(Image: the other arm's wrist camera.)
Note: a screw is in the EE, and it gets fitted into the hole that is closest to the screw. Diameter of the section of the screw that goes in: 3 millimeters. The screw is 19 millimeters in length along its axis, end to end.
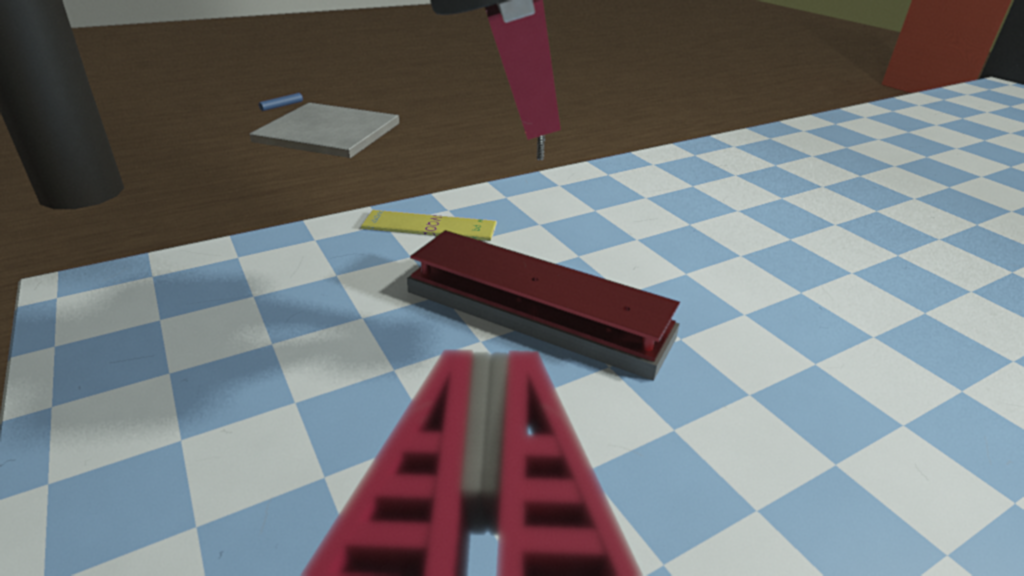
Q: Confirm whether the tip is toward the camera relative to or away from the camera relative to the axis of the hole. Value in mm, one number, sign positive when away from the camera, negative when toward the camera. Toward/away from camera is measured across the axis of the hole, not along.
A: -3.4
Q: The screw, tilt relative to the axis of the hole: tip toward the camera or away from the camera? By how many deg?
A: 2° away
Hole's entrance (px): (534, 279)
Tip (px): (540, 158)
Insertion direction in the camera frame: [-0.03, 0.83, 0.56]
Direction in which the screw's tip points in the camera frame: [-0.01, 0.81, 0.59]
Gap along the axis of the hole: 62.8 mm
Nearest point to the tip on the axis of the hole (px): (542, 155)
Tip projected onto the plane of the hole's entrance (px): (532, 283)
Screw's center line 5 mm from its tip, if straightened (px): (540, 147)
